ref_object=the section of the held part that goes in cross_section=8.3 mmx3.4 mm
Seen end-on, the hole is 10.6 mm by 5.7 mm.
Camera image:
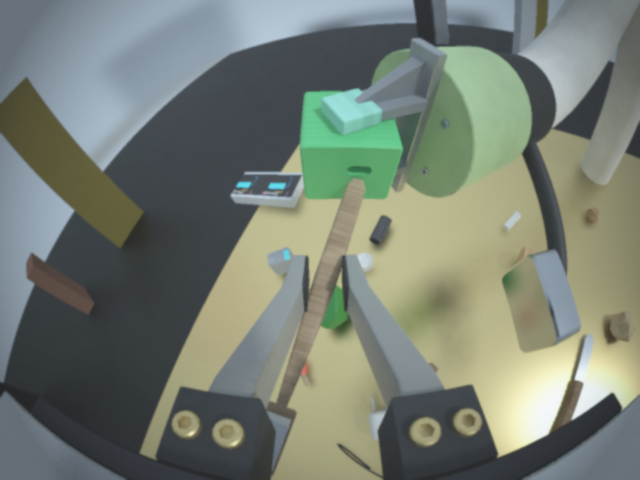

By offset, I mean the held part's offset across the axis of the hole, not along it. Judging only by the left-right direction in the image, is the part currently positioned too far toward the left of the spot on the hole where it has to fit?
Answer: Yes
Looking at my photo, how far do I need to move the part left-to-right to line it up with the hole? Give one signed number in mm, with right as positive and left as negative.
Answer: +0.9 mm
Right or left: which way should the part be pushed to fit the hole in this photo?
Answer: It should be pushed to the right.
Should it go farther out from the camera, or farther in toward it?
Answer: Farther in toward the camera, 5.4 mm.
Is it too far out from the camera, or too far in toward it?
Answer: Too far out from the camera, 5.4 mm.
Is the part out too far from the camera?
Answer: Yes
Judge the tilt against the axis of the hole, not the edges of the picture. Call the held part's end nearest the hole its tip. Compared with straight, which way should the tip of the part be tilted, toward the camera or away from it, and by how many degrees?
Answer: Toward the camera, 4°
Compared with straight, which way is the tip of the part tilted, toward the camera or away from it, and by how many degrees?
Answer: Away from the camera, 4°
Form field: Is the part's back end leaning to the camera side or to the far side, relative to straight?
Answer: The back end leans 4° to the camera side.
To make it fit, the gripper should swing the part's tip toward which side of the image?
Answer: Left
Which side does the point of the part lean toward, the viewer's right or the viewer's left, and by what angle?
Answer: The viewer's right, 18°
